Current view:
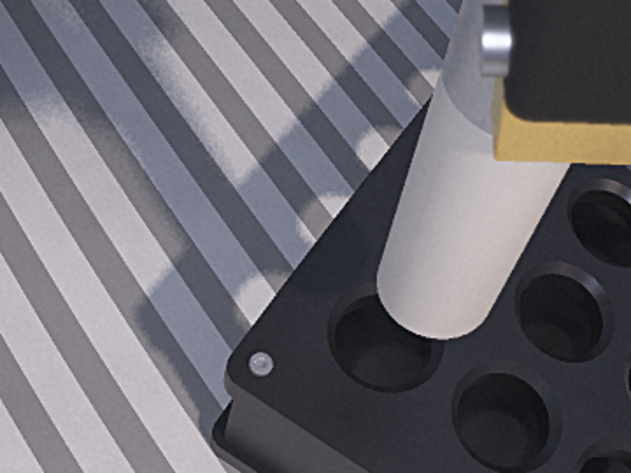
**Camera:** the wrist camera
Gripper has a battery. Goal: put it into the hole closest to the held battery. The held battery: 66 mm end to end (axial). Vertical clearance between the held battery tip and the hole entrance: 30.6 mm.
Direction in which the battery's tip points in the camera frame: [-0.18, 0.41, 0.89]
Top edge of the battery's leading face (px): (433, 238)
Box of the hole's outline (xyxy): [337, 290, 434, 383]
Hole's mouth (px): (386, 335)
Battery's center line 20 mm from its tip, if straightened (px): (478, 223)
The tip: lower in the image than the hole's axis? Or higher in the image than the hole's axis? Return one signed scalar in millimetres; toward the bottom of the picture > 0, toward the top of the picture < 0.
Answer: 4.8
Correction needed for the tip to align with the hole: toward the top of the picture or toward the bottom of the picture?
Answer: Up
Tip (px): (434, 287)
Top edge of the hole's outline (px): (386, 290)
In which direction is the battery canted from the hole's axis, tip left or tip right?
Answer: Right
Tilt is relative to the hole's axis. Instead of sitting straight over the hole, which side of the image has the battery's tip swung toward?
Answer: Right
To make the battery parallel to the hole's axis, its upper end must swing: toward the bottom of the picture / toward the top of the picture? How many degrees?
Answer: 4° down
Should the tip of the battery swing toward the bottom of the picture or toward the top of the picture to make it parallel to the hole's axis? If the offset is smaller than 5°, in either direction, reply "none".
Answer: none
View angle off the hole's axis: 27°
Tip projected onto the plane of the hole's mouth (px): (386, 359)
